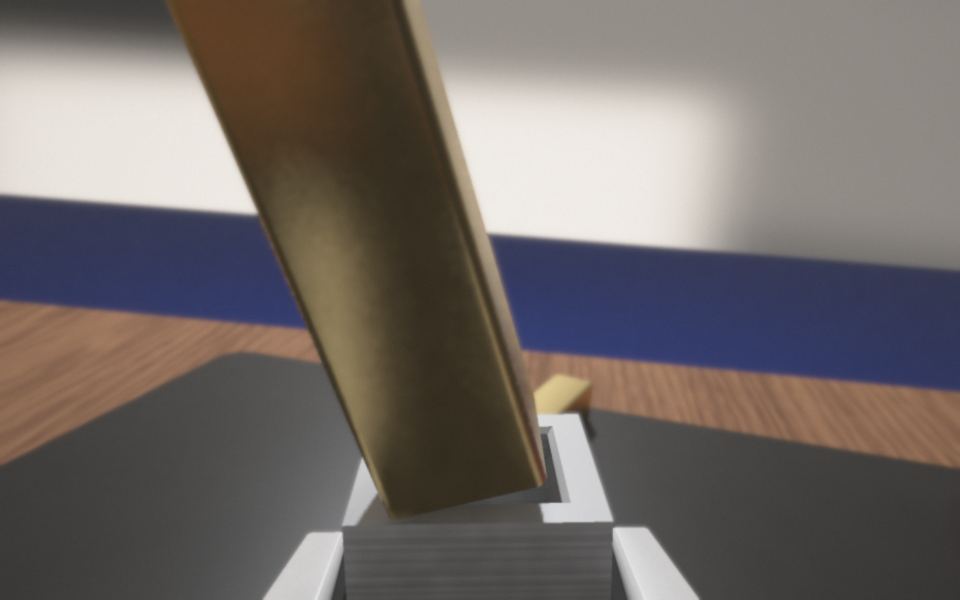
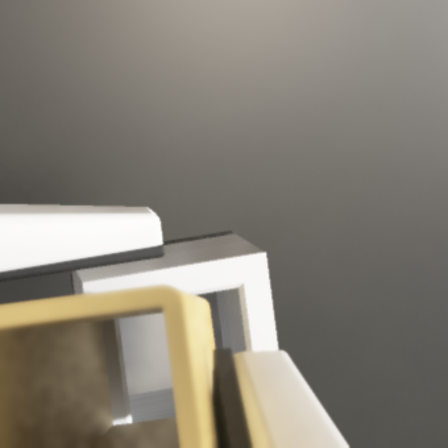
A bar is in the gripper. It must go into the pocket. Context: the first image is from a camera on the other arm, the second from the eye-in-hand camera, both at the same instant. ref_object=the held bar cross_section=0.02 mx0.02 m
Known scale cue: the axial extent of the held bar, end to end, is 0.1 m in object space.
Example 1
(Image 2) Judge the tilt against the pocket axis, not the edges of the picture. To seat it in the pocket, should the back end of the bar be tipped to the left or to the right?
right
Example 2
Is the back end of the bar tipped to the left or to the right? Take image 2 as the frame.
left
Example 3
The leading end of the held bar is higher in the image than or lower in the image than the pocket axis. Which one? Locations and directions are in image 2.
Higher
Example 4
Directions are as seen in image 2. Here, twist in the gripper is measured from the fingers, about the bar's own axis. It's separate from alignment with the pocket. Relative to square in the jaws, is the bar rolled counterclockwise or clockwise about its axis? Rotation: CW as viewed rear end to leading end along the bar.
Counterclockwise
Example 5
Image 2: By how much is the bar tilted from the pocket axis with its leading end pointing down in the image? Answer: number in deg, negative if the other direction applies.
+13
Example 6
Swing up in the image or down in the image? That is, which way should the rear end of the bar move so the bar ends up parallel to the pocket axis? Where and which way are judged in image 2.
Down
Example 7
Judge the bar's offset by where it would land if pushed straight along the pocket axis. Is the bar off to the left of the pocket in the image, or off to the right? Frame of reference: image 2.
It's off to the left.
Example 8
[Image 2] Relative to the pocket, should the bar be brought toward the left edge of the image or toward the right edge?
It should be brought toward the right edge.
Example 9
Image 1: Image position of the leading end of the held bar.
(465, 450)
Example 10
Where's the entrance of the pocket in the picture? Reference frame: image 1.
(476, 461)
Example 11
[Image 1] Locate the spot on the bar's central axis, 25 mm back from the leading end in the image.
(407, 285)
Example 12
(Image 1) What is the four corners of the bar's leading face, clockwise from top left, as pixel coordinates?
(397, 422), (533, 389), (548, 484), (386, 521)
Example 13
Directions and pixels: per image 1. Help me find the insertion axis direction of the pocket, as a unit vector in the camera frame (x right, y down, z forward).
[0.01, 0.97, 0.26]
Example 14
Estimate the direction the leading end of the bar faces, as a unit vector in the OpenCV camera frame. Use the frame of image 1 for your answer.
[0.26, 0.85, 0.45]
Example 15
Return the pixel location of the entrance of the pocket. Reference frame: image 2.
(187, 360)
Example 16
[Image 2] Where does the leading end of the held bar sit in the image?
(157, 365)
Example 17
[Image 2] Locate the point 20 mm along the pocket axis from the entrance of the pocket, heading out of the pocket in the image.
(214, 396)
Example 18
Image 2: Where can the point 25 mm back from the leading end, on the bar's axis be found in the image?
(145, 374)
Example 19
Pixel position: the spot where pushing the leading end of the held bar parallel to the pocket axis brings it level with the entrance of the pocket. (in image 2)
(152, 358)
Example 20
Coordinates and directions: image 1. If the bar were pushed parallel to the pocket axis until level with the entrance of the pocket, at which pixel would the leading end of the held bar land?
(466, 482)
